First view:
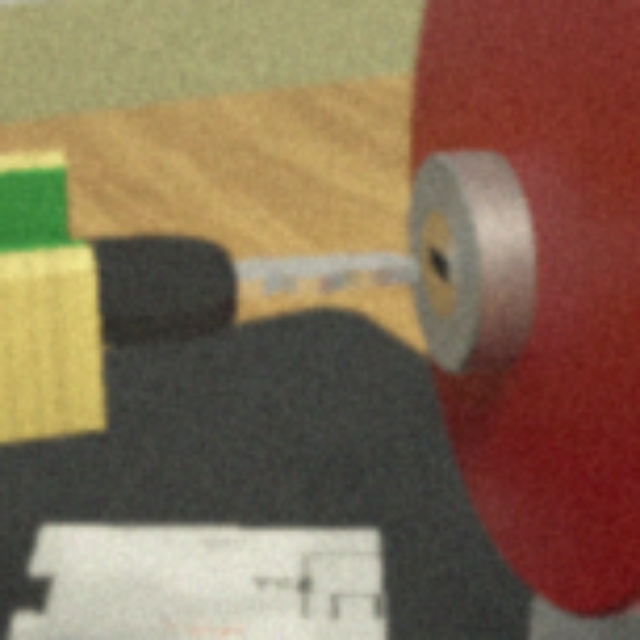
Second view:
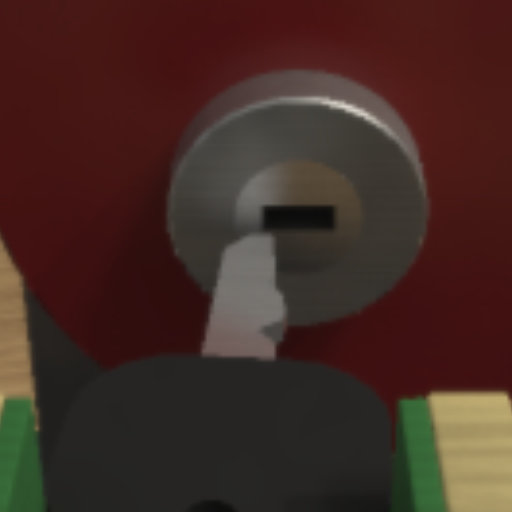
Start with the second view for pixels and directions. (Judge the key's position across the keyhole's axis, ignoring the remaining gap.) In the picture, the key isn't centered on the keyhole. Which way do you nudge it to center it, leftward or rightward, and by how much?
Rightward, 4 mm
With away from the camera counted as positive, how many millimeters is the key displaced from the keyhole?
2 mm
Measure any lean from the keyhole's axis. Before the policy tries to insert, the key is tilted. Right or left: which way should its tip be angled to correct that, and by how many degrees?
Left, 5 degrees
